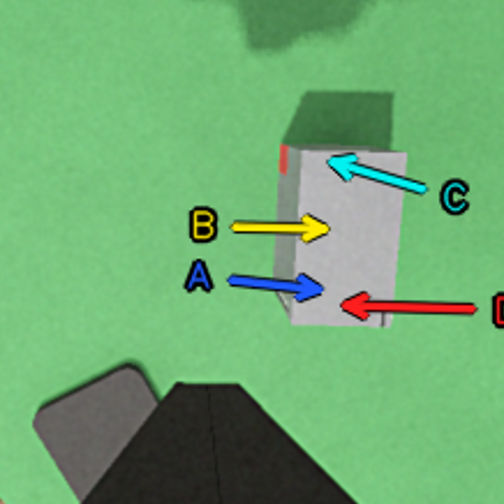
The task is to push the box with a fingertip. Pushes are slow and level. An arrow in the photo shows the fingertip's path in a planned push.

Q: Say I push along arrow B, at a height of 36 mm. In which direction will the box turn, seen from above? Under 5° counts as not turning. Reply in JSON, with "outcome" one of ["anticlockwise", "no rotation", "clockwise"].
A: {"outcome": "no rotation"}
